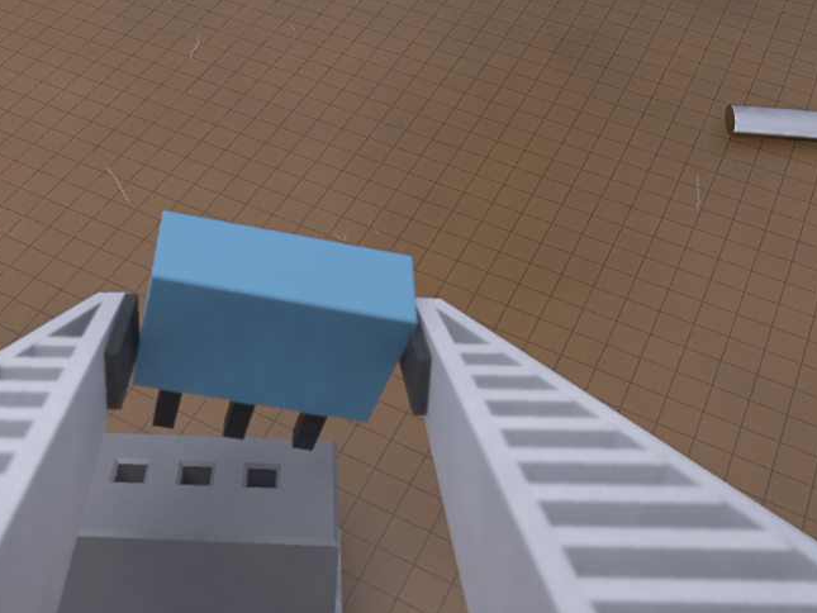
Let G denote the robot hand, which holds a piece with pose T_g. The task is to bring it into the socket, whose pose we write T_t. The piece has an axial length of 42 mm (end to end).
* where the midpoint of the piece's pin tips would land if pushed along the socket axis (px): x=234, y=495
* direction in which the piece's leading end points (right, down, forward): [-0.21, 0.66, 0.73]
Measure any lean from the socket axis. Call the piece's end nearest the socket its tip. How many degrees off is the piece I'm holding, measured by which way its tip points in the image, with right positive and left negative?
-11°
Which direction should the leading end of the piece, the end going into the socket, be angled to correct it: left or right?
right
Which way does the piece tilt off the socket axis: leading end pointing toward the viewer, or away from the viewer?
away
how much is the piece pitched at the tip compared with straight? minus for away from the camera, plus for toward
-18°
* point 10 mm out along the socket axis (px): x=194, y=429
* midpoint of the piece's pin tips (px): x=233, y=429
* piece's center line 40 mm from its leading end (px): x=286, y=273
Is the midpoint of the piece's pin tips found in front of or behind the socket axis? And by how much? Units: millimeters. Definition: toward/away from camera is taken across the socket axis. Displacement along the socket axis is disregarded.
in front, 6.4 mm
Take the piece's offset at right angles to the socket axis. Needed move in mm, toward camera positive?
-6.4 mm
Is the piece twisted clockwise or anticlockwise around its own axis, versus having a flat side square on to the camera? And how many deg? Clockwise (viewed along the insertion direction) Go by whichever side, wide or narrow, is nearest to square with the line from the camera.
anticlockwise, 12°
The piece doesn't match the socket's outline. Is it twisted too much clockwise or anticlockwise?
anticlockwise
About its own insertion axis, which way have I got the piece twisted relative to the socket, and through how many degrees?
Counterclockwise, through 2 degrees.
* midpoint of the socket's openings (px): x=195, y=472
